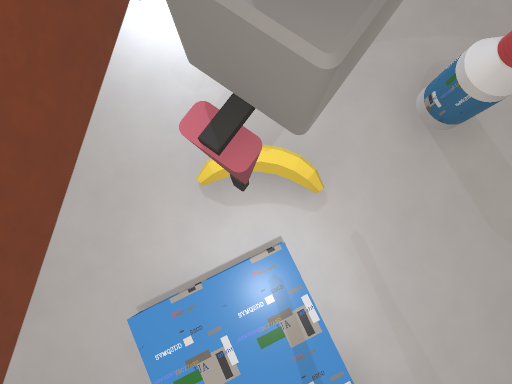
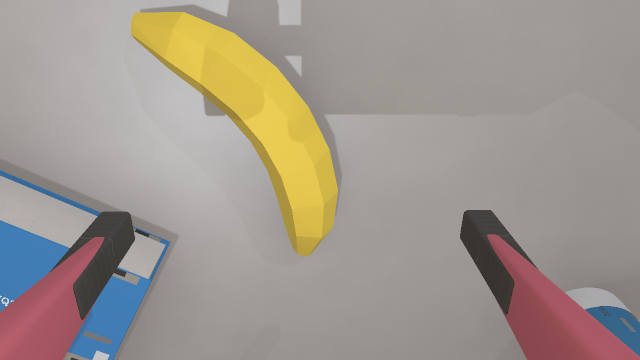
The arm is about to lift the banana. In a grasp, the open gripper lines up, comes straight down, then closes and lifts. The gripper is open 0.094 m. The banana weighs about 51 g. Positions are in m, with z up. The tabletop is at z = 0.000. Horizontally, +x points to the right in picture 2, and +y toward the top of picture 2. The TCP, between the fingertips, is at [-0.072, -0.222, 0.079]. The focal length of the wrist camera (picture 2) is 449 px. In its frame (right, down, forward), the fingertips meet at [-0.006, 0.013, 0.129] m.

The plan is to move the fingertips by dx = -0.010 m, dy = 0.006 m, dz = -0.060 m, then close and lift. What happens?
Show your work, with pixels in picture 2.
Open fingertips: [158, 136] and [392, 136]
Their height above the table: 0.019 m
Way in: clear.
The fingers overlap it by 0.005 m from their tips.
They meet a corner or a slope.
That's too steep for friction to hold.
Answer: It slips out of the fingers as they lift.
